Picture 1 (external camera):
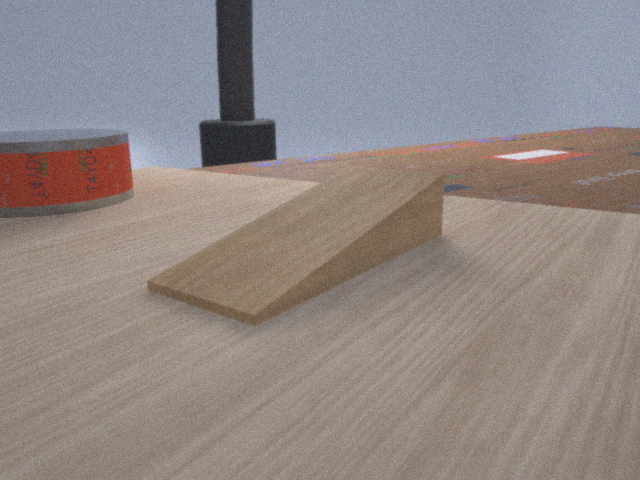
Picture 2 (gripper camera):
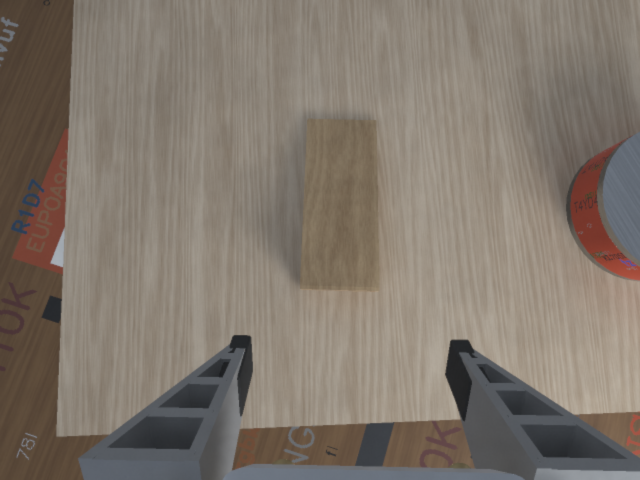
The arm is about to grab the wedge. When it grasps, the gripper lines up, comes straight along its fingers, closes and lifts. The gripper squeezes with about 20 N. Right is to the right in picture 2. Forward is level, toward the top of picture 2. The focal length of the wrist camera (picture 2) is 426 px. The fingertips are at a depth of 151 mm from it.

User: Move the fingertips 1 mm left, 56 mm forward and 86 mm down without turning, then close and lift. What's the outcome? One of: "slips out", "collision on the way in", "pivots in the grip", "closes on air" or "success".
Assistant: success

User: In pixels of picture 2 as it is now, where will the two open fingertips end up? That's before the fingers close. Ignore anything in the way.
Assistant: (277, 233) and (398, 235)
